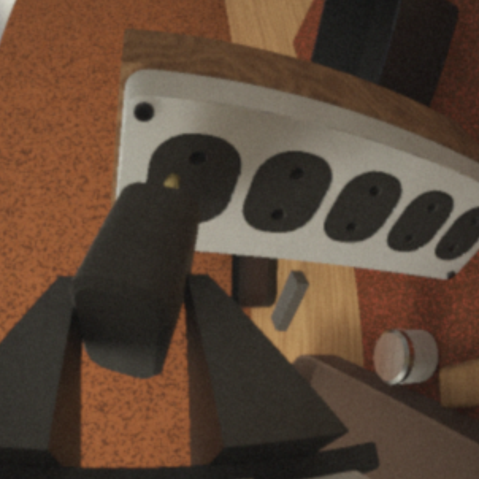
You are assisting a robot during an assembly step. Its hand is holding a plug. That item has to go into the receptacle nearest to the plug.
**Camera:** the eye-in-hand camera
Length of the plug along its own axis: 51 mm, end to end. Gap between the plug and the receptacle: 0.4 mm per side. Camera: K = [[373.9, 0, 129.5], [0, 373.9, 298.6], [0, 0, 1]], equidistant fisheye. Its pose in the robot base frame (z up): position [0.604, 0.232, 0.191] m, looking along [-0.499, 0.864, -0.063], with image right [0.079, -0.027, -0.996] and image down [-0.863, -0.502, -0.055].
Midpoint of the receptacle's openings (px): (192,182)
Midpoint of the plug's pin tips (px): (172,203)
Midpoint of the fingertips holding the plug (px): (133,283)
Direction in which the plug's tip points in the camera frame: [0.31, -0.77, 0.55]
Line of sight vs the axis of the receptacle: 38°
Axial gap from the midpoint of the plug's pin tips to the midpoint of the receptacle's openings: 8 mm
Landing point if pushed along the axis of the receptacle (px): (170,187)
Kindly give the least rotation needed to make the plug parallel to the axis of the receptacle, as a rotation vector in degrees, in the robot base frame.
[16, -7, 1]
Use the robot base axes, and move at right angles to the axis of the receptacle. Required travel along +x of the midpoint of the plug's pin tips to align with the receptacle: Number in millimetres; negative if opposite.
3
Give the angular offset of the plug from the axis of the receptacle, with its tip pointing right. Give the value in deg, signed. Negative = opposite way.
17
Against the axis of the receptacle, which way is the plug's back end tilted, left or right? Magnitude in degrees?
Left, 17°
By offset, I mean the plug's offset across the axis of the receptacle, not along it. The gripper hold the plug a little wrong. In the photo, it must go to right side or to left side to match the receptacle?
Right side
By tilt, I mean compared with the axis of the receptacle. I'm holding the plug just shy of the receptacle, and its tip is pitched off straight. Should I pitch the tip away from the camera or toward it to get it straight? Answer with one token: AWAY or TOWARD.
TOWARD
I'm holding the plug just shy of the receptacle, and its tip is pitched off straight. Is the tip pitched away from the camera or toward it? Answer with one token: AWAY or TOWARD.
AWAY
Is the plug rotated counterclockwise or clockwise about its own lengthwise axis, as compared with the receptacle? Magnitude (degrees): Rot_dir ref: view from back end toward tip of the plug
Counterclockwise, 6°
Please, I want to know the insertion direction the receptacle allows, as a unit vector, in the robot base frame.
[0.42, 0.91, 0.00]
